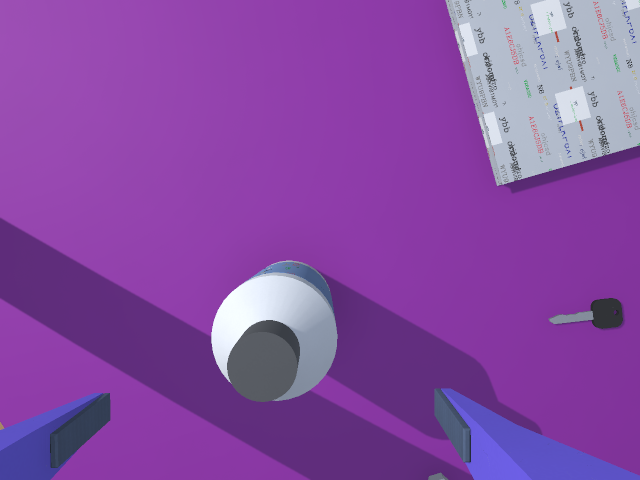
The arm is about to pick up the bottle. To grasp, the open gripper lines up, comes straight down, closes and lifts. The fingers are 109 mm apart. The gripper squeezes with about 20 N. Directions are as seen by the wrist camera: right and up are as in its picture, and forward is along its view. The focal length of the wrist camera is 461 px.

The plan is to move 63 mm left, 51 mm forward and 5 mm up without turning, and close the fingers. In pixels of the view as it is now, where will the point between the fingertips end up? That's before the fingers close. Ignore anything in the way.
(142, 352)

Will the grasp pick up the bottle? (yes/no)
no
